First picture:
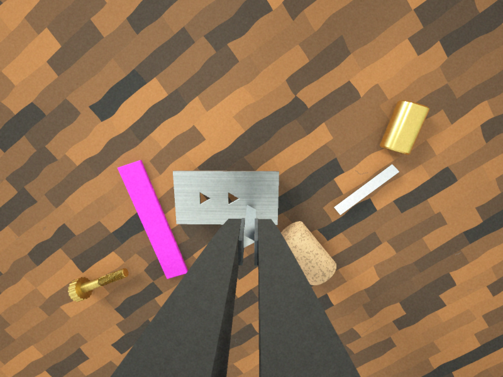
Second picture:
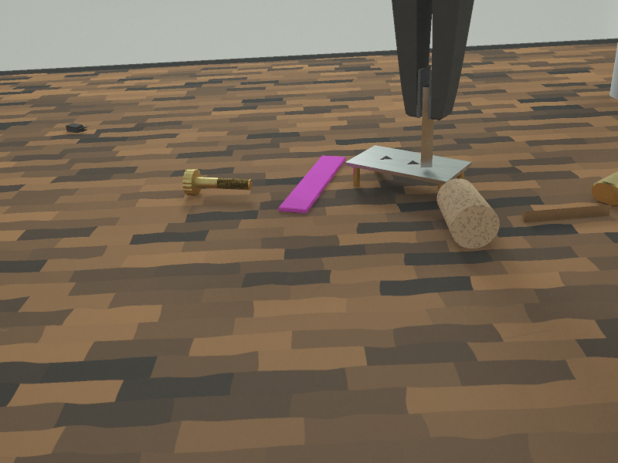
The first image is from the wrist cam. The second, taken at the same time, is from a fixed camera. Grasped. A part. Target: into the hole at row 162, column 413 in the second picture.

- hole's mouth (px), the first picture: [231, 198]
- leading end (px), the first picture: [250, 209]
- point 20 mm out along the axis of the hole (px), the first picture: [229, 206]
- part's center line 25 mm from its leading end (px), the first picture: [249, 221]
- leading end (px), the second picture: [426, 166]
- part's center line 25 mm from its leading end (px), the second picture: [427, 130]
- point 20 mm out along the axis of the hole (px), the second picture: [413, 135]
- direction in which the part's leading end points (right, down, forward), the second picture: [0.05, 0.89, 0.45]
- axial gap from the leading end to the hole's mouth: 2 mm
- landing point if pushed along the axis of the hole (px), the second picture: [425, 169]
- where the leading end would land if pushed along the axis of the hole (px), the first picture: [250, 208]
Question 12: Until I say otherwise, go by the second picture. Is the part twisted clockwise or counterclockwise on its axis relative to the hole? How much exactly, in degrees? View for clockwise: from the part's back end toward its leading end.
0 degrees
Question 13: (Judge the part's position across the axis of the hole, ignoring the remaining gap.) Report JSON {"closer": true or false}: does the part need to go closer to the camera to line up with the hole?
{"closer": false}
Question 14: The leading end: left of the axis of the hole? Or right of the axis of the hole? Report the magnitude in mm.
9 mm right
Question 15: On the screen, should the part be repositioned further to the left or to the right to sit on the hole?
It should be repositioned further to the left.
